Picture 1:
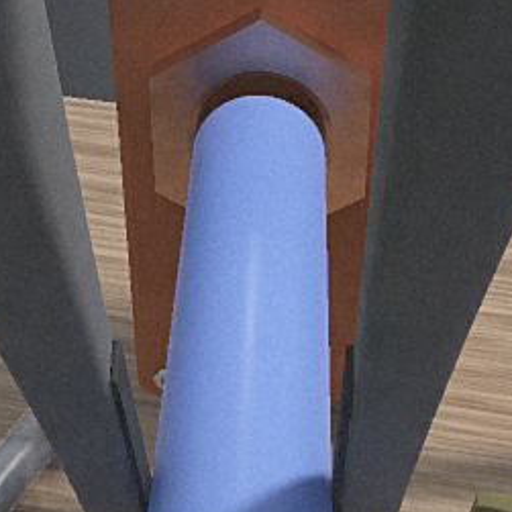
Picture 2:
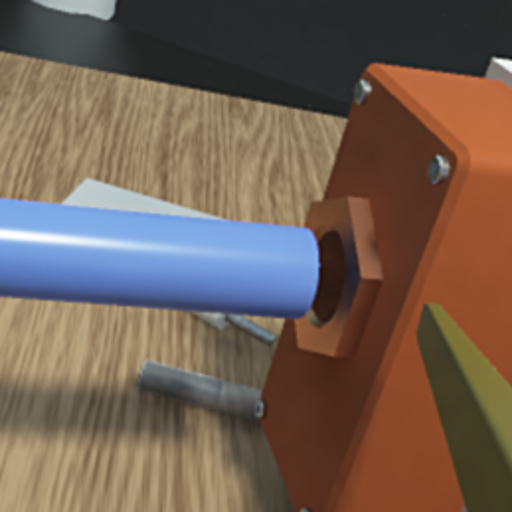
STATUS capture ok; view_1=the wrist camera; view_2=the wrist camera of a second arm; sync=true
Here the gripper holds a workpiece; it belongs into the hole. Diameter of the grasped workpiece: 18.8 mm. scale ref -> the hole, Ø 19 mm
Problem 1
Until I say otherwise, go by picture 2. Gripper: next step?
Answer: It's lined up and straight, so guide it straight in.
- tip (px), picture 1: [259, 156]
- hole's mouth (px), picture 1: [260, 140]
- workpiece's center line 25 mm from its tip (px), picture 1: [254, 253]
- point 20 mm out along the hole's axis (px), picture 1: [256, 213]
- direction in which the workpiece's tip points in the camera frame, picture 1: [-0.02, -0.67, 0.74]
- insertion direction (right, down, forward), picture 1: [-0.02, -0.67, 0.74]
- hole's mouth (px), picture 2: [321, 275]
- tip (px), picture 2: [299, 273]
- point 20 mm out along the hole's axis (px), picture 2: [229, 267]
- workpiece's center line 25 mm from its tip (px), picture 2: [181, 263]
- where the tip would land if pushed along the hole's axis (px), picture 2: [321, 275]
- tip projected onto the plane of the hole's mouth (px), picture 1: [260, 139]
